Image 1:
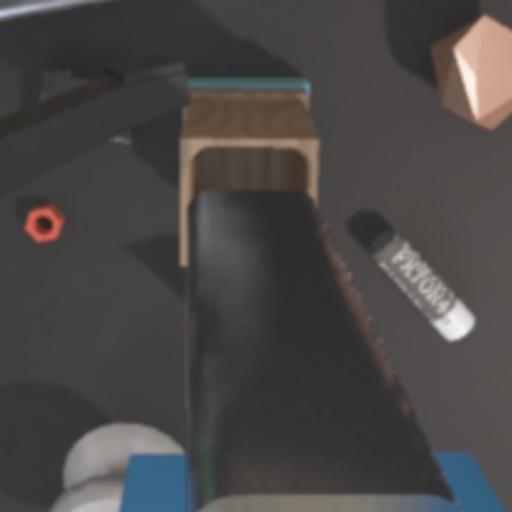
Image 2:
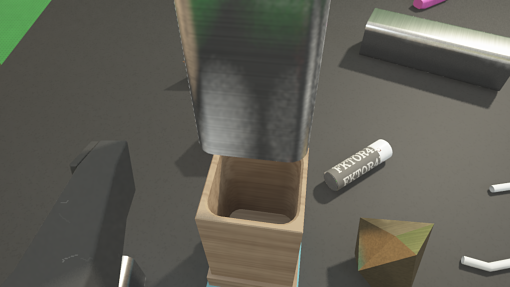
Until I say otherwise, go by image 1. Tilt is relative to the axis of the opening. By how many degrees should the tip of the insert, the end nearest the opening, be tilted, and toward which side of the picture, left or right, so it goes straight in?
3.0° to the right
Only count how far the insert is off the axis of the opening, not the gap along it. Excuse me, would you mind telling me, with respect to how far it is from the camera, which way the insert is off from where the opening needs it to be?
Too far from the camera
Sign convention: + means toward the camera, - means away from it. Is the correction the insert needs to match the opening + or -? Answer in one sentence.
The correction is +.
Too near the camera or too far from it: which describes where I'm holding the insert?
Too far from it.
